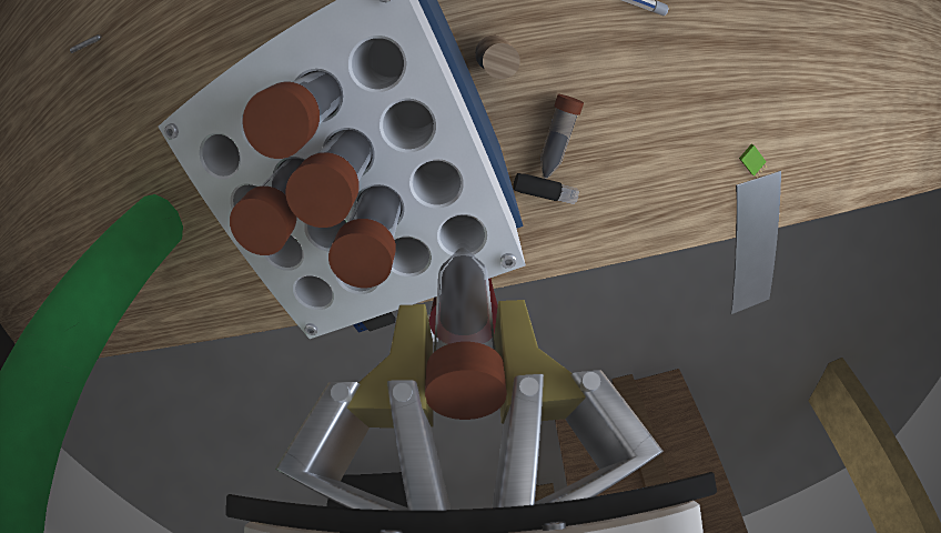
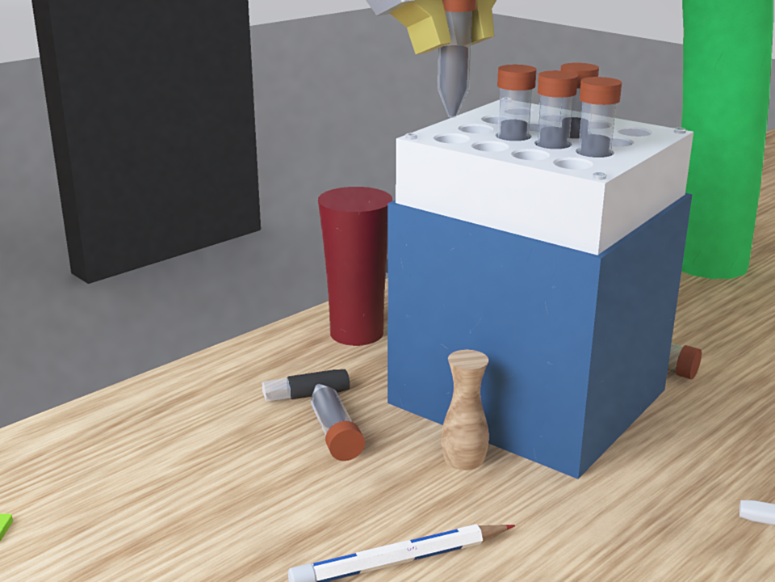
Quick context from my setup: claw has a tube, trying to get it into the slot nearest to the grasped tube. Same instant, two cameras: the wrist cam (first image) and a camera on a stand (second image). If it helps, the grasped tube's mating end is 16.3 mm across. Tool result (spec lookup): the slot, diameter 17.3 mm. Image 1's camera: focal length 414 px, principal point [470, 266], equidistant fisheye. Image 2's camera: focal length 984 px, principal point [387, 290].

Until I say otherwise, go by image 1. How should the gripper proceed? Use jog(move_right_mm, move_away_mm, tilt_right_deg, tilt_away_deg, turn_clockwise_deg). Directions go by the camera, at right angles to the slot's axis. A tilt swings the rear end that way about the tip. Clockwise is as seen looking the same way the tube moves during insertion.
jog(0.0, 0.2, 0, 0, 0)
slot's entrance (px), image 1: [462, 236]
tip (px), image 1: [462, 252]
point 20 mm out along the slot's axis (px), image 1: [462, 266]
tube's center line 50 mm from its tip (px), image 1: [464, 355]
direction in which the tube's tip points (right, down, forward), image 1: [-0.03, -0.57, 0.82]
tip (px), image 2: [452, 116]
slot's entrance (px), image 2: [451, 138]
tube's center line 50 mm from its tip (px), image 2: [455, 17]
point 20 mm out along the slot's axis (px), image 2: [452, 100]
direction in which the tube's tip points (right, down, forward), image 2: [0.00, 0.91, 0.42]
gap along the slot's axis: 11.4 mm
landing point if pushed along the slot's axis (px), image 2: [451, 138]
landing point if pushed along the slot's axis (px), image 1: [462, 236]
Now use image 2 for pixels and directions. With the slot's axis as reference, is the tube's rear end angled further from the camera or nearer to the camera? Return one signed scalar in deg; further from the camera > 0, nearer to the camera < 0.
0
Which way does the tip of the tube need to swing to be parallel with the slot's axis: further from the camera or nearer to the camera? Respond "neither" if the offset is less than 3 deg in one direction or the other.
neither
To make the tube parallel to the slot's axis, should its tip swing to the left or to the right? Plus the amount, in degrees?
0 deg
